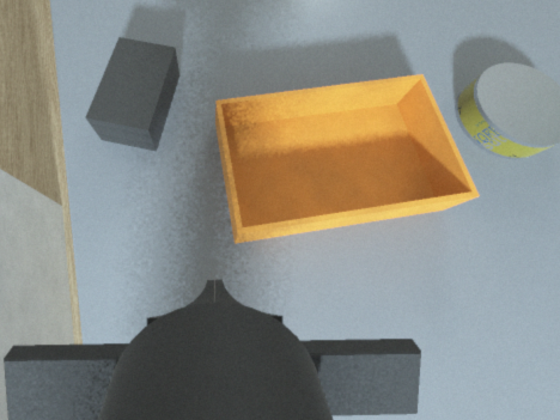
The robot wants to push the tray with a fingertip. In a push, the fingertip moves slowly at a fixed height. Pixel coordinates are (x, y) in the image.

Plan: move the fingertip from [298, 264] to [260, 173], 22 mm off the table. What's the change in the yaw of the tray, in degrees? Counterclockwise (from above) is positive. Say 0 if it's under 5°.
-23
